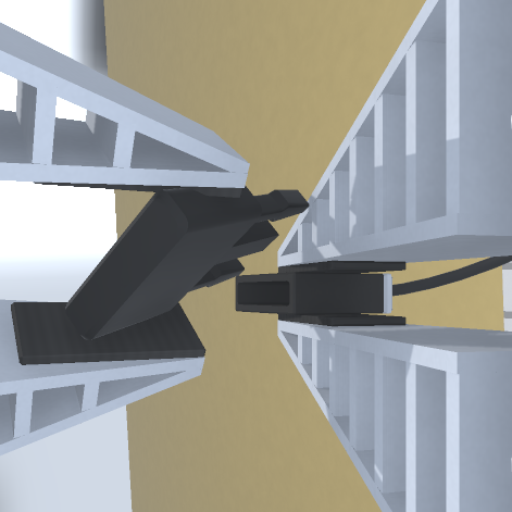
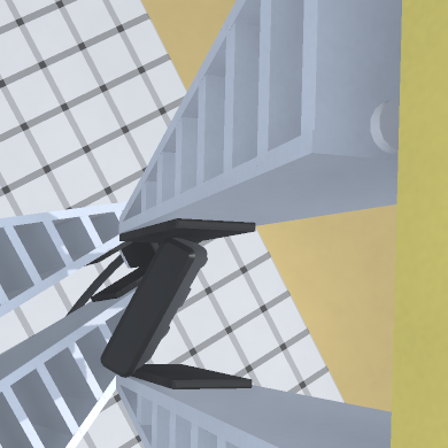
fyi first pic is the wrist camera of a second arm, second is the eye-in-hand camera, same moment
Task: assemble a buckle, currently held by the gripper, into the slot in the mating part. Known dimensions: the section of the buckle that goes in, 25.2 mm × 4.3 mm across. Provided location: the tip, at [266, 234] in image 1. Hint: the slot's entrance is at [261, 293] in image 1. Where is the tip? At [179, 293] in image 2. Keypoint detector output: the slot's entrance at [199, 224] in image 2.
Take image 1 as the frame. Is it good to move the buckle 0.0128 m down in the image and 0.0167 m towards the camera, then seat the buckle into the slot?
No. That move goes the wrong way. Swing the buckle's tail end 10 degrees up in the image and 33 degrees away from the camera, pivoting on its tip. Turn it 33 degrees clockwise, as seen from its tail end. Move the buckle 0.0128 m down in the image and 0.0167 m away from the camera. Then guide it straight in.
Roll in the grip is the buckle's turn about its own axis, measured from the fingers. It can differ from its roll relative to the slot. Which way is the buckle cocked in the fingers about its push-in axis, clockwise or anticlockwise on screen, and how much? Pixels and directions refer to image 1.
clockwise, 28°
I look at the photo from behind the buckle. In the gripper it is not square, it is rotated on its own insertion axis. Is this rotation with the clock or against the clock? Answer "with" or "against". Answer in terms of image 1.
with
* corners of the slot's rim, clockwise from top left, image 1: [237, 282], [289, 280], [289, 306], [237, 304]
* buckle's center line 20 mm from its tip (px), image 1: [210, 248]
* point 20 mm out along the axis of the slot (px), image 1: [180, 293]
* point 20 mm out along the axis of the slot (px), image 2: [237, 215]
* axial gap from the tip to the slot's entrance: 0.0079 m
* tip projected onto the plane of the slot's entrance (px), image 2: [167, 293]
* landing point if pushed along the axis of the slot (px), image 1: [299, 235]
